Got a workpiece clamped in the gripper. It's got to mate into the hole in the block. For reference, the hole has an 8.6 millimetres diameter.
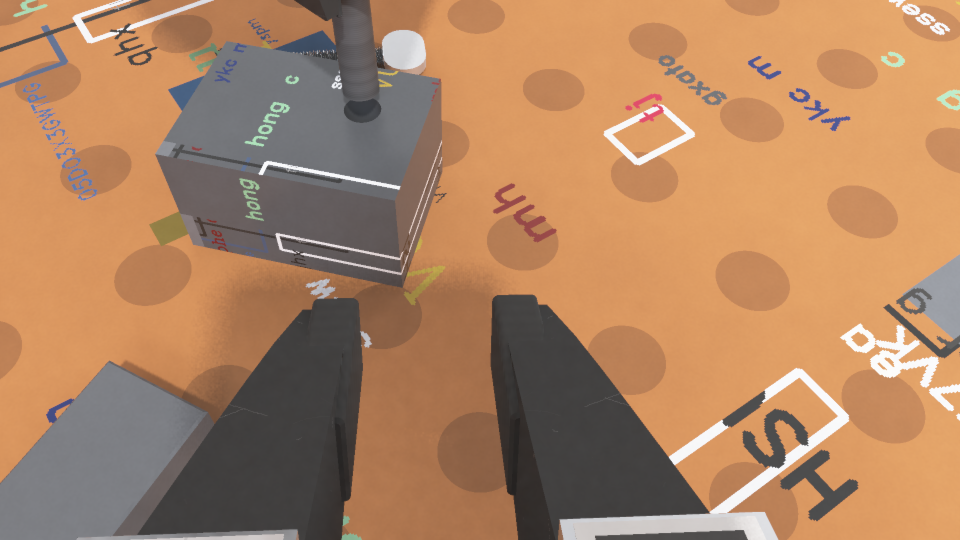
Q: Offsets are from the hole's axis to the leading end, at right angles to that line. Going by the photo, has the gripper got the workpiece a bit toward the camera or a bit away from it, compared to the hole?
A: A bit away from the camera, 1.4 mm.
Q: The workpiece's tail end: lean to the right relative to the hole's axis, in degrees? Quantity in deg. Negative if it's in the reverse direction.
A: -1
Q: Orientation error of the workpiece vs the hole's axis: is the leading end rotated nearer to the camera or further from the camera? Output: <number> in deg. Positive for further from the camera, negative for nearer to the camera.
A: -9
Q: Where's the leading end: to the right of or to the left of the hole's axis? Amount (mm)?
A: Right, 0.2 mm
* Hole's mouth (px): (362, 109)
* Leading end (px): (361, 90)
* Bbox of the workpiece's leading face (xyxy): [342, 80, 379, 101]
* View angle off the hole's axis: 47°
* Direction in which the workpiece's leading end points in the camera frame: [0.01, 0.70, 0.72]
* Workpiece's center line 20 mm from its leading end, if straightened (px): (352, 17)
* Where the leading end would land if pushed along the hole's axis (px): (362, 105)
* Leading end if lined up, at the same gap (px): (360, 95)
